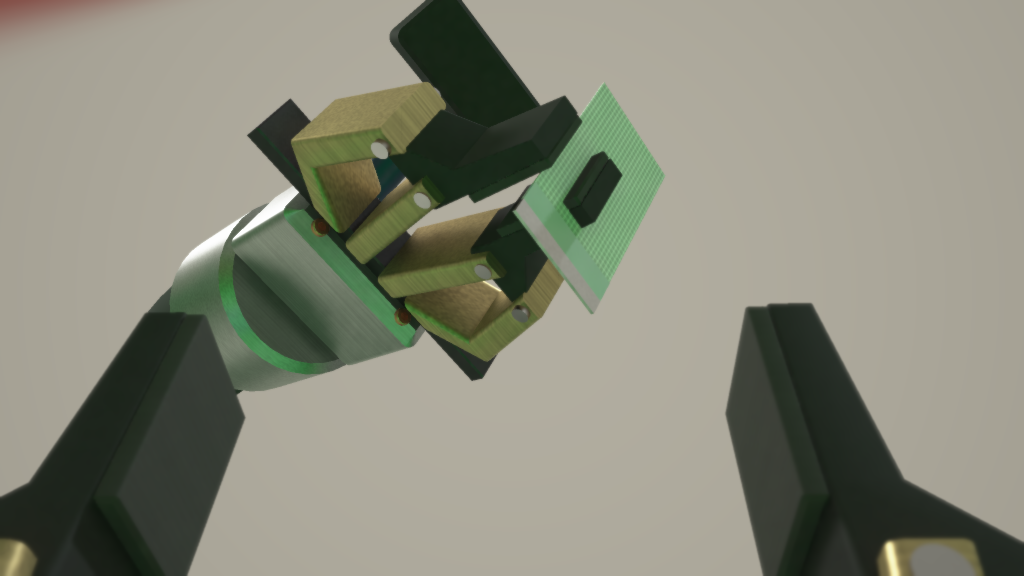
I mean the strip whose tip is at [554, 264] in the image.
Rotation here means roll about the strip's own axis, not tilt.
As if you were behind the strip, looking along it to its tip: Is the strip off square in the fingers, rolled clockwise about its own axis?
No
